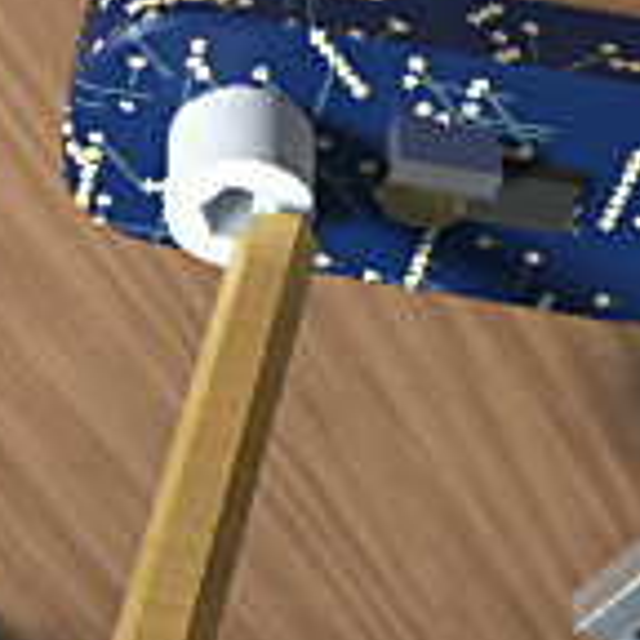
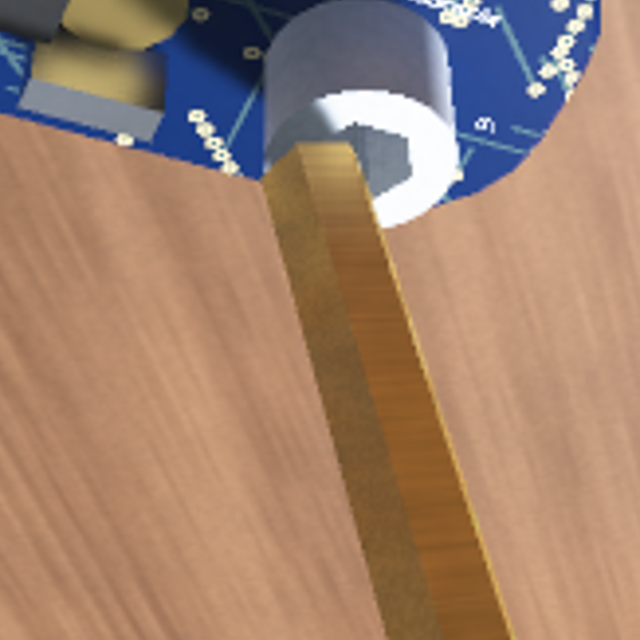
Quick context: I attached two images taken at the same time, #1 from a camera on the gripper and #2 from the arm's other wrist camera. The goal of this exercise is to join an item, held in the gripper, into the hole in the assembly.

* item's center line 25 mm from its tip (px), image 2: [422, 538]
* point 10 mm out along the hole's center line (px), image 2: [367, 290]

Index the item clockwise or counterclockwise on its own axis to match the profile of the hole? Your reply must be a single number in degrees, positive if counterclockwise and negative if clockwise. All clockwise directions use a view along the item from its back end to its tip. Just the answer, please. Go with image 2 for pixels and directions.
-10

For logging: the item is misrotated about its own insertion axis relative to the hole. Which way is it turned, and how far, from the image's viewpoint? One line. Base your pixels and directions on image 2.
counterclockwise 10 degrees
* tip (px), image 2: [312, 173]
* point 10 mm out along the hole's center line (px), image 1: [238, 311]
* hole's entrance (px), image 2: [361, 162]
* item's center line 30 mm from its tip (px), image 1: [189, 553]
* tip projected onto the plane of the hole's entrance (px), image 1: [279, 218]
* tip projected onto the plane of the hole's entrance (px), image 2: [311, 152]

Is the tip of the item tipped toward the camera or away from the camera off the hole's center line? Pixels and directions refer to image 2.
toward

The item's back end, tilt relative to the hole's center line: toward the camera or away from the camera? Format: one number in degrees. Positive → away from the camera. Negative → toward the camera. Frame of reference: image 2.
2
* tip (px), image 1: [279, 234]
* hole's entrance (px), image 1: [239, 214]

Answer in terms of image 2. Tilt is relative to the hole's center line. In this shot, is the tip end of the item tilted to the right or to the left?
It's tilted to the left.
